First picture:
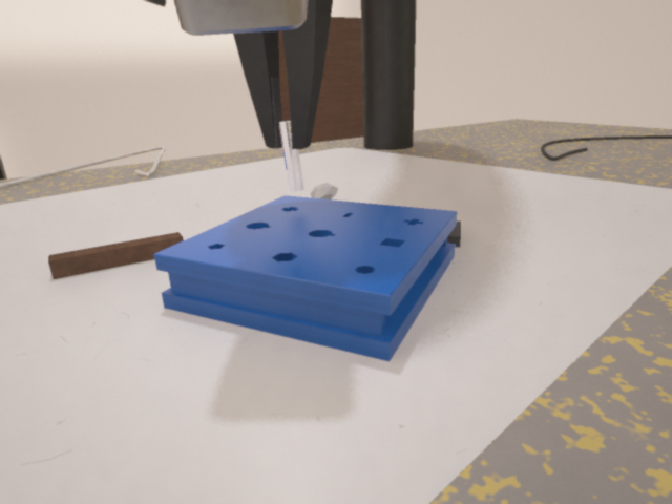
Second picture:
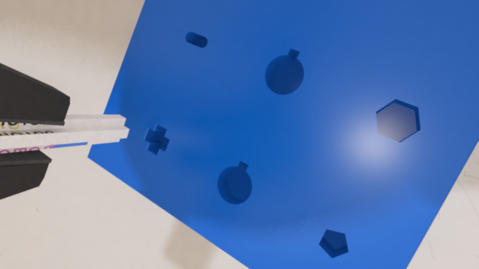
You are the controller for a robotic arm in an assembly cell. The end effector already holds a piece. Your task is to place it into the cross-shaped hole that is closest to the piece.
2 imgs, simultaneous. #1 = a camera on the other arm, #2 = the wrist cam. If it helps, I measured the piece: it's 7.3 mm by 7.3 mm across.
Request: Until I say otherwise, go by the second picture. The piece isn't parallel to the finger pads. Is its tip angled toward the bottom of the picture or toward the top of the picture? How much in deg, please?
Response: 5 deg up
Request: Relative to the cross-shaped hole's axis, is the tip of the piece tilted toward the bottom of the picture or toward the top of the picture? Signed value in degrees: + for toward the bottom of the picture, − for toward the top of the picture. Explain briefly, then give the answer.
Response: Tip at (119,128)
20 mm back along its center line: (52,131)
If it were straight, that would be at (54,124)
The difference has a component of 7.4 px toward the bottom of the picture
At about 4.36 px/mm, that's 7.4 / 4.36 = 1.7 mm
Its back end leans asin(1.7 / 20) = 5° that way, so its tip points toward the top of the picture
Final answer: -5
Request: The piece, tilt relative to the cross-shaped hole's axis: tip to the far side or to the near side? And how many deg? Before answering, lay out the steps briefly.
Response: Tip at (119,128)
20 mm back along its center line: (52,131)
If it were straight, that would be at (54,124)
The difference has a component of 2.2 px to the far side
At about 3.01 px/mm, that's 2.2 / 3.01 = 0.7 mm
Its back end leans asin(0.7 / 20) = 2° that way, so its tip points to the near side
Final answer: 2 deg to the near side
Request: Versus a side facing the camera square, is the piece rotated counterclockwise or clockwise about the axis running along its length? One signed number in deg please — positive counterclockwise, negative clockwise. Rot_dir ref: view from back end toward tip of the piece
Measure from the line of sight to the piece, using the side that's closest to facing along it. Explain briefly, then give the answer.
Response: Across its tip, its midline runs from (115,139) to (122,116)
Square to the camera, that would run from (119,140) to (118,115)
So it's rolled about 27° clockwise
Final answer: -27
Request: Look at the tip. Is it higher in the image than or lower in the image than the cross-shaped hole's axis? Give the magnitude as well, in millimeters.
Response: 2.9 mm higher
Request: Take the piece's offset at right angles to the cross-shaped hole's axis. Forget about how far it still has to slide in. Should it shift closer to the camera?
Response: Yes
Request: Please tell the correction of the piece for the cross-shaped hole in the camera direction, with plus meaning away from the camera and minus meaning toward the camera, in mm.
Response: -7.1 mm
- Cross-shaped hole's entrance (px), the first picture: (290,209)
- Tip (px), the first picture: (296,190)
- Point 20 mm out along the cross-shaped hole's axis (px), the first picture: (287,169)
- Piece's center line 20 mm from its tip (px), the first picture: (290,150)
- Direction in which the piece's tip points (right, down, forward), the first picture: [0.11, 0.94, 0.32]
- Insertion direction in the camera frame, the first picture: [0.03, 0.93, 0.36]
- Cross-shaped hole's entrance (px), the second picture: (156,139)
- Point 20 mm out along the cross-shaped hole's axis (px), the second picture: (104,138)
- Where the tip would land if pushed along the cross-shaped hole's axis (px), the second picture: (137,129)
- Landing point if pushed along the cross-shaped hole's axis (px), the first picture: (297,205)
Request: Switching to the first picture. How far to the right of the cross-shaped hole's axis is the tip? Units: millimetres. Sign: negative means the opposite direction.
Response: 3.9
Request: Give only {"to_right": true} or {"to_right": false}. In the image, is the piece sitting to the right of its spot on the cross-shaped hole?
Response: {"to_right": true}
